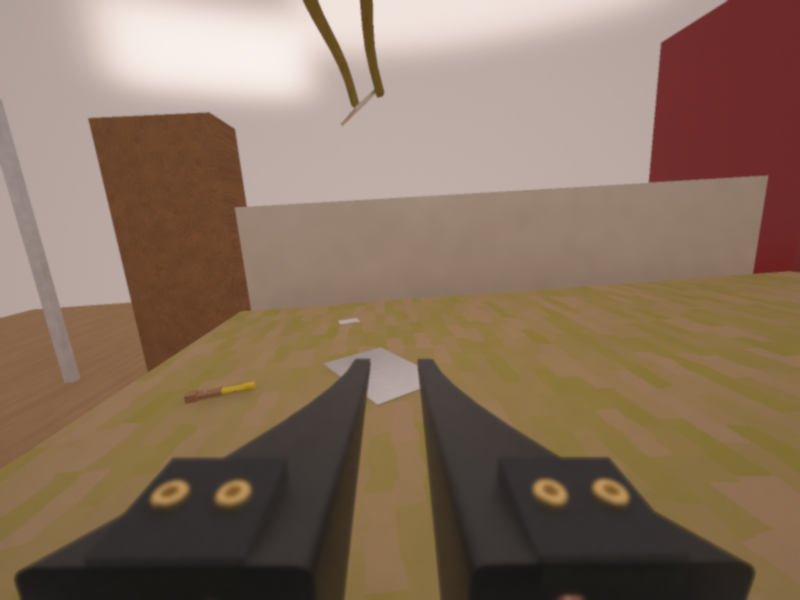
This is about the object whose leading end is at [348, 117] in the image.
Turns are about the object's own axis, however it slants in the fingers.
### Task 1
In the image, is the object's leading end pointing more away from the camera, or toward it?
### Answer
Toward
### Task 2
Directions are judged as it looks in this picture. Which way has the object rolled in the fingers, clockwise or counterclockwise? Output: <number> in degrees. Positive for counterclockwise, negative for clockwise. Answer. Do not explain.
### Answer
15
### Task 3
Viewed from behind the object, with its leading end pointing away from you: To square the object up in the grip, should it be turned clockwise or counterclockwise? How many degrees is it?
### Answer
Counterclockwise, 15°
